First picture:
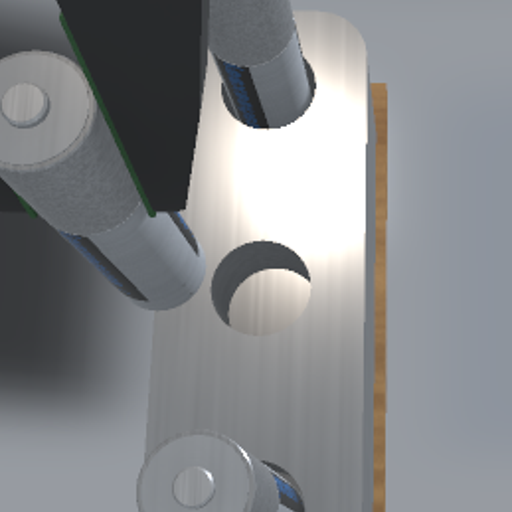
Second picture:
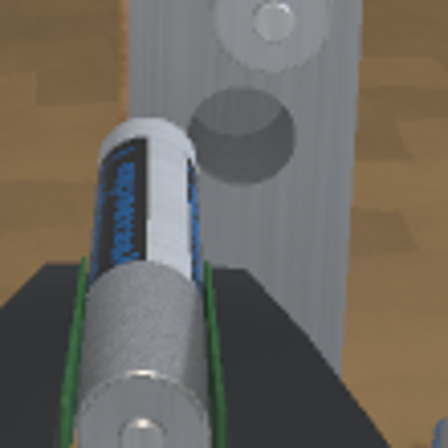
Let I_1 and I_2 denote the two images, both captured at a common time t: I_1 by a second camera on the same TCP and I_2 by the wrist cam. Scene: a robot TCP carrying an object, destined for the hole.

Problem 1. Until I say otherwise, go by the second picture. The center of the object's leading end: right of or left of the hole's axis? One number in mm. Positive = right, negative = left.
-14.2
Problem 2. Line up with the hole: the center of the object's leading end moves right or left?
right
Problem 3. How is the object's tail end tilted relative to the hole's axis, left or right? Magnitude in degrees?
0 degrees
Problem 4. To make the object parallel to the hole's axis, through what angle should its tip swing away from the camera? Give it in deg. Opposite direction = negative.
0
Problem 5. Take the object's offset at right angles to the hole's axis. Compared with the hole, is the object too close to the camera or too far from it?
Too close
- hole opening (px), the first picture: [260, 287]
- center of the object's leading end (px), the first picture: [161, 268]
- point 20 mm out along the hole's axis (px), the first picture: [236, 243]
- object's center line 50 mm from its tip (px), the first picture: [27, 108]
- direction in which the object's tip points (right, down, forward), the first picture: [0.01, 0.24, 0.97]
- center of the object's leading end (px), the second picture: [147, 160]
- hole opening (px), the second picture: [241, 136]
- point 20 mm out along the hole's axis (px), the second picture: [251, 218]
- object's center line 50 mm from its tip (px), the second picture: [142, 433]
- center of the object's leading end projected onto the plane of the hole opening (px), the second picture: [148, 130]
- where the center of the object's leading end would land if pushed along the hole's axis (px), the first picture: [175, 284]
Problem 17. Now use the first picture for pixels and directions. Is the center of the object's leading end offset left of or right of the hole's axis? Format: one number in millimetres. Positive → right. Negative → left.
-14.3
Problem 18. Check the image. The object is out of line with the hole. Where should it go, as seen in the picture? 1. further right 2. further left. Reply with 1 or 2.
1
